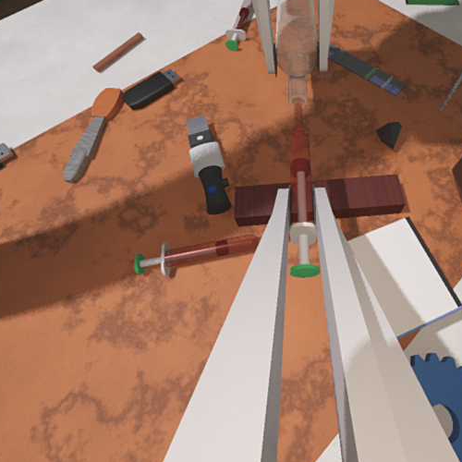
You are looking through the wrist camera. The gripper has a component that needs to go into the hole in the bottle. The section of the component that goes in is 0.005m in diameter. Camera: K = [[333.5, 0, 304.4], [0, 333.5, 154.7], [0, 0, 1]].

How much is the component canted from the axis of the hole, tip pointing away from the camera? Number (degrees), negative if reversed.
0
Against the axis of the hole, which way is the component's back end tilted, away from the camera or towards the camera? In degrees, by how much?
0°
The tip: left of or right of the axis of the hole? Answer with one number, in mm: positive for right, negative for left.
-0.1
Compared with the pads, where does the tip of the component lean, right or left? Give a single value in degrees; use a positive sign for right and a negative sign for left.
-1
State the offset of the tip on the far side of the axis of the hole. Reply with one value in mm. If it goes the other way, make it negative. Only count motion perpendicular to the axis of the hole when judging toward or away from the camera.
2.4
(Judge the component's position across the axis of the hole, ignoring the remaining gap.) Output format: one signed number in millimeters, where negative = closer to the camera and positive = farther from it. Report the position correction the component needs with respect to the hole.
-2.4
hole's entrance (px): (298, 101)
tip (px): (297, 105)
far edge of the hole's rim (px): (298, 106)
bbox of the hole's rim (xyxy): [291, 97, 304, 106]
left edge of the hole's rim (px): (291, 101)
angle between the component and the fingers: 39°
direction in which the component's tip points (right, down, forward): [-0.04, -0.80, 0.60]
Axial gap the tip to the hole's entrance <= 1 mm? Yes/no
yes
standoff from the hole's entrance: 0.7 mm
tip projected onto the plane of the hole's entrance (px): (297, 104)
